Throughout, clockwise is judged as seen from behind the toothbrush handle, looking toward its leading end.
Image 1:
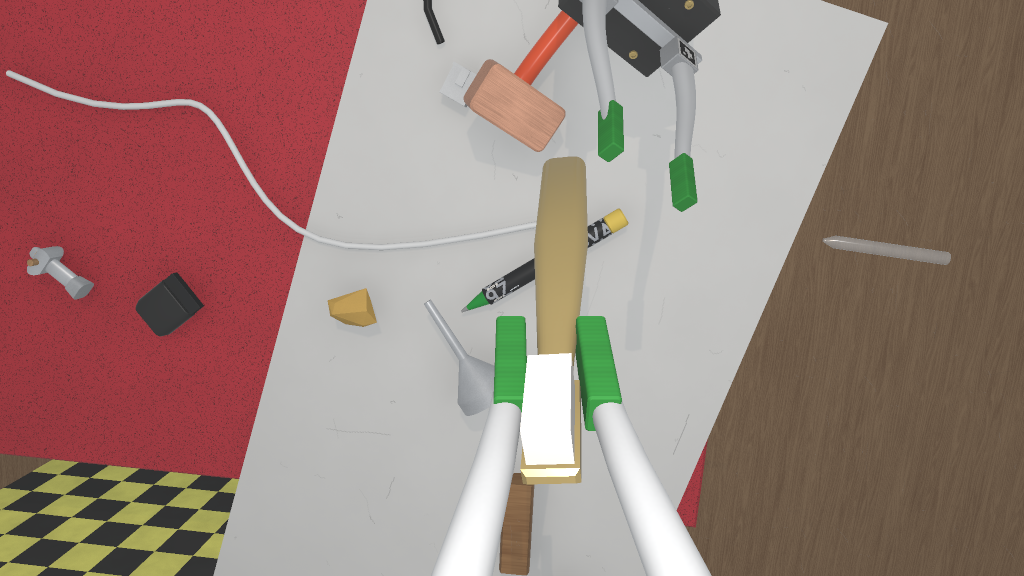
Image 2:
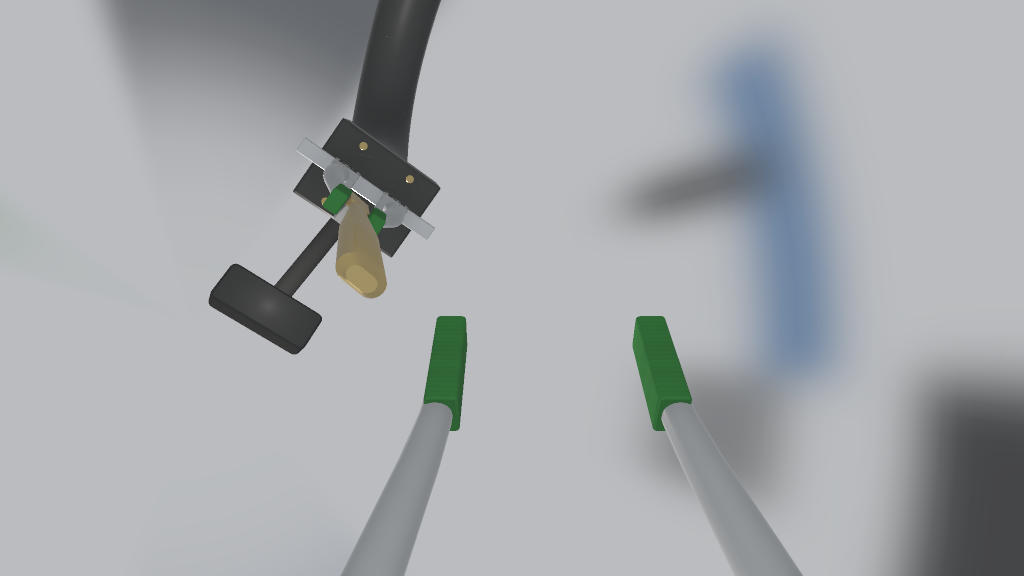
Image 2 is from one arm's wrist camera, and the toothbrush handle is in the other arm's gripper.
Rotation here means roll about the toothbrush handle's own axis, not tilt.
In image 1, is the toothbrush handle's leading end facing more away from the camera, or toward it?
Away

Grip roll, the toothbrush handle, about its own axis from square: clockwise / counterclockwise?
Counterclockwise

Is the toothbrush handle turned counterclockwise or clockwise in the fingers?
Counterclockwise
